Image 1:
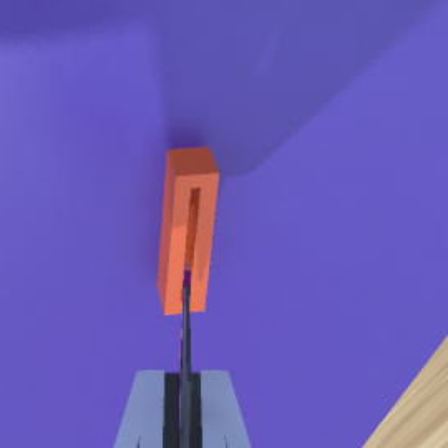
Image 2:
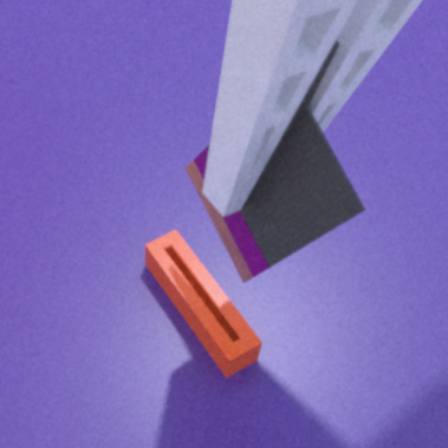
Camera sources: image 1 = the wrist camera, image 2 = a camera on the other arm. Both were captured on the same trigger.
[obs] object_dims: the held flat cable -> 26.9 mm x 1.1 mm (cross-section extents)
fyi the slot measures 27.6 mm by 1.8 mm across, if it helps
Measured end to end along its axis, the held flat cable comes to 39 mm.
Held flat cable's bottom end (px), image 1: [183, 337]
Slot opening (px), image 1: [190, 246]
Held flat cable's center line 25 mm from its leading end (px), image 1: [184, 422]
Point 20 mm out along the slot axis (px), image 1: [216, 329]
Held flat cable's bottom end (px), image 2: [215, 223]
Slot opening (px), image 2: [201, 291]
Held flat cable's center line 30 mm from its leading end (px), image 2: [294, 162]
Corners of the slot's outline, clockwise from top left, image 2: [164, 248], [171, 245], [240, 337], [233, 341]
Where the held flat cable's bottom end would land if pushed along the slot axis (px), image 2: [210, 269]
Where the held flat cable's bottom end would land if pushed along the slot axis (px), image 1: [164, 264]
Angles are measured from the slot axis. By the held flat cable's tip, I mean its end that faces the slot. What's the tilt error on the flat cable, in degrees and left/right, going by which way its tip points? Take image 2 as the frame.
24° left
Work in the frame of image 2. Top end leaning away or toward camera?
toward
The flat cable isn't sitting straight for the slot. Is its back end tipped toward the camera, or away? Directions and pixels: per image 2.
Toward
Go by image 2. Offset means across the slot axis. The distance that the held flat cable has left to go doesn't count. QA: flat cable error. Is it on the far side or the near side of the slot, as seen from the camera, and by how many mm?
Far side, 6.0 mm
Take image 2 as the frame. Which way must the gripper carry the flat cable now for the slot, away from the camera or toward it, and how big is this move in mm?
Toward the camera, 6.0 mm.
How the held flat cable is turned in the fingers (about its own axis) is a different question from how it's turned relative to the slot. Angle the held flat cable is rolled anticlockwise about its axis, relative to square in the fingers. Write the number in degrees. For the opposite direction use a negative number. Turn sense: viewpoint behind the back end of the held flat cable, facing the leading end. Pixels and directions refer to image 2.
-2
